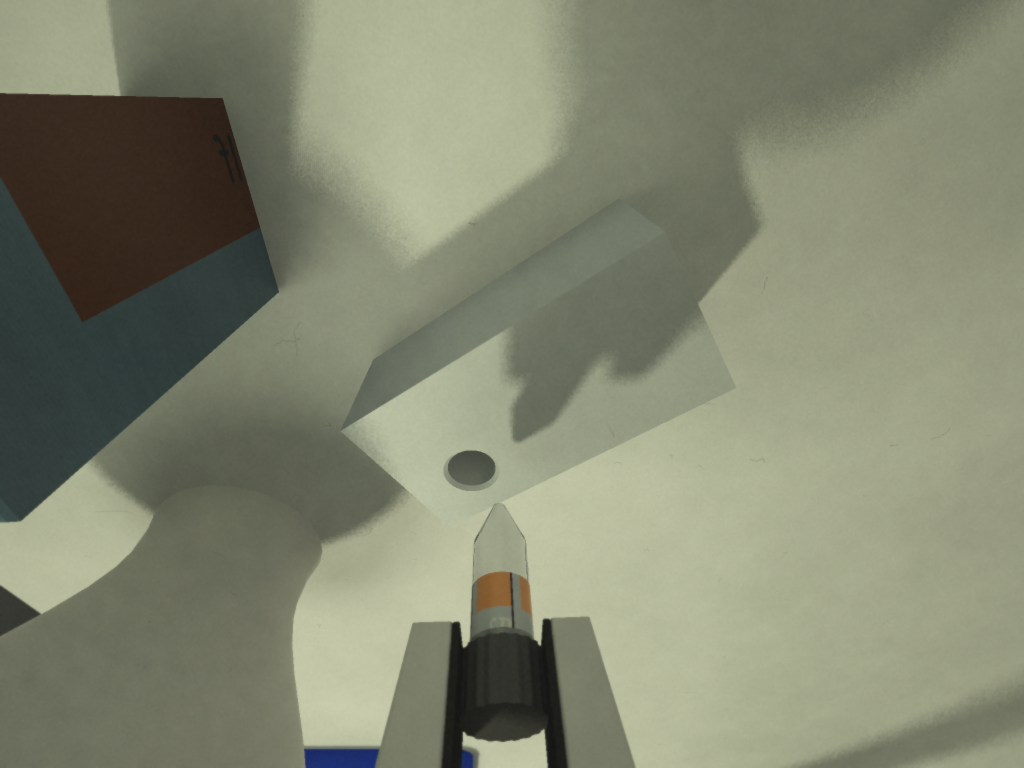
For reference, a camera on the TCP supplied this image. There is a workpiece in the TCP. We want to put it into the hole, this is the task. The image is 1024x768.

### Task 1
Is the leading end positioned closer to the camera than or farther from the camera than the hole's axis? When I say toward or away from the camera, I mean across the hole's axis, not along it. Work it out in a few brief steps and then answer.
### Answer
Leading end at (499, 507), hole at (471, 471)
Gap along the axis ≈ 11.2 mm
Pushed straight in, it lands at (498, 468)
Its miss has a component of 2.8 px closer to the camera
Scale that way ≈ 3.2 px/mm
Offset = 2.8 / 3.2 = 0.9 mm
=> closer
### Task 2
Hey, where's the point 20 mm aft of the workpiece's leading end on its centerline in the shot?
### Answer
(501, 600)
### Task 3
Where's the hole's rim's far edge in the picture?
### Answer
(471, 488)
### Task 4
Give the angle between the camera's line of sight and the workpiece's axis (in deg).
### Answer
49
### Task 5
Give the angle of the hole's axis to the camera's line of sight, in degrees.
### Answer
44
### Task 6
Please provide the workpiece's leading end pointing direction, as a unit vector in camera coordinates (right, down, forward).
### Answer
[-0.03, -0.53, 0.85]
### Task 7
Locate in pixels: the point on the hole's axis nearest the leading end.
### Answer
(469, 509)
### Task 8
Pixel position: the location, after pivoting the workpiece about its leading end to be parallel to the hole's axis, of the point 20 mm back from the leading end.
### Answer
(501, 600)
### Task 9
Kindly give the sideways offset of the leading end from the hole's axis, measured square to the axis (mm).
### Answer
6.2
